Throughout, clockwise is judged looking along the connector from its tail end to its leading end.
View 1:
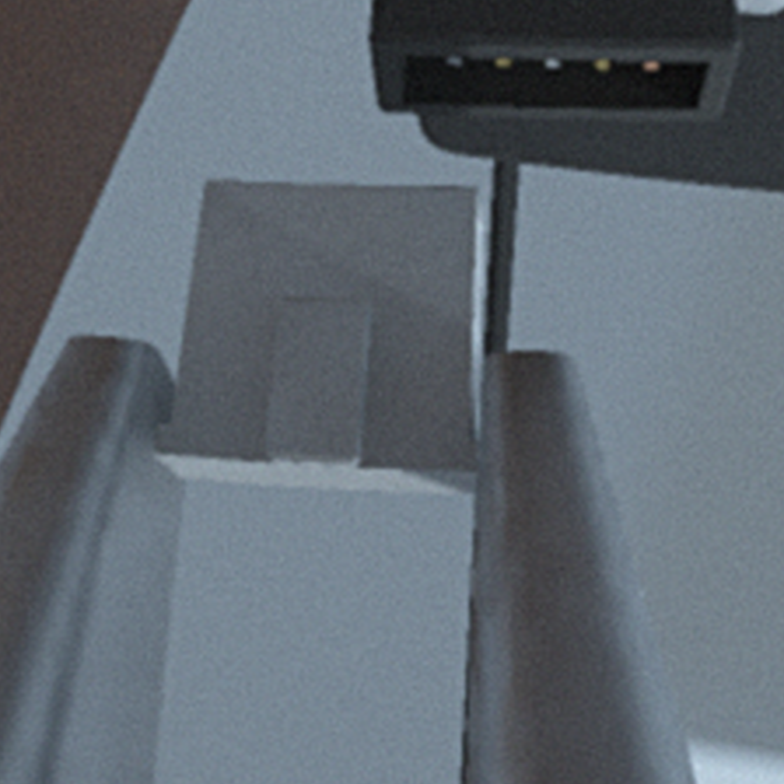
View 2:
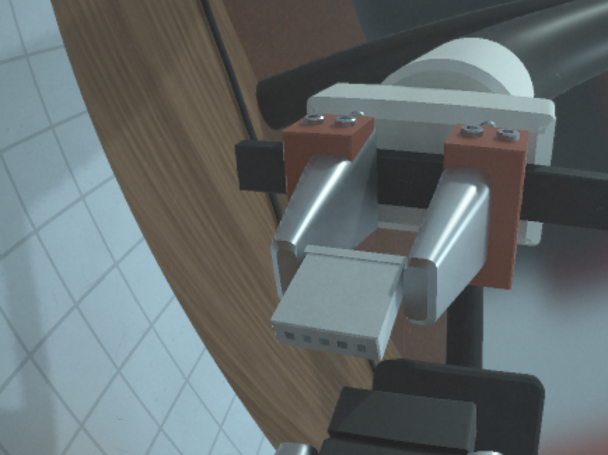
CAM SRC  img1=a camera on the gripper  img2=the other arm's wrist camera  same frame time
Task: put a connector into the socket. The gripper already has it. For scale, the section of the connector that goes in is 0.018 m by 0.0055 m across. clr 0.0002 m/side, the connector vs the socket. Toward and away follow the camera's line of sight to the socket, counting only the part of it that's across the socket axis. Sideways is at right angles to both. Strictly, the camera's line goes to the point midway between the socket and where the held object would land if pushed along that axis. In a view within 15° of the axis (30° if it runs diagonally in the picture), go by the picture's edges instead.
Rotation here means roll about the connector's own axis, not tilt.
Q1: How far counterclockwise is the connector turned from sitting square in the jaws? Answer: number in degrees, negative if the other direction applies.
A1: 0
